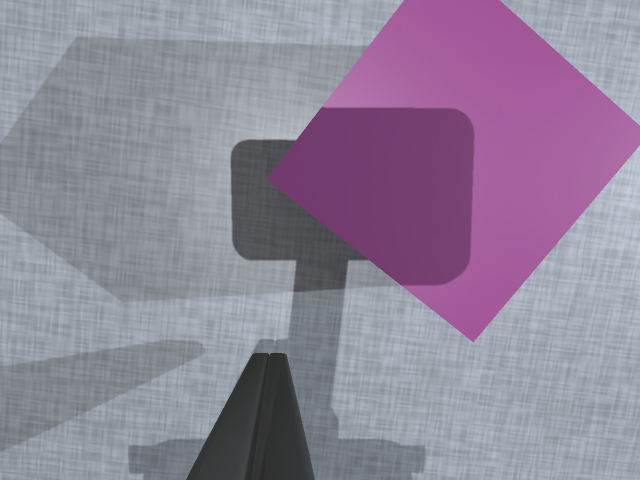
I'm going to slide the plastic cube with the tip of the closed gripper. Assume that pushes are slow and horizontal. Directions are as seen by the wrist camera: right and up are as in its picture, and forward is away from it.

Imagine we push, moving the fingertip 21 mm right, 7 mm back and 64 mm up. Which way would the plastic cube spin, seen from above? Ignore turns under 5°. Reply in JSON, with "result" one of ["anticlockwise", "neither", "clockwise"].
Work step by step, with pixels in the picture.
The push goes from (269, 357) to (332, 170).
In the picture, it goes mostly up.
The center of mass is at (422, 164). Projected to the push's height, it's at (412, 166).
The push's line passes left of the center of mass.
Pushing up, left of the center of mass, turns it clockwise.
Answer: {"result": "clockwise"}
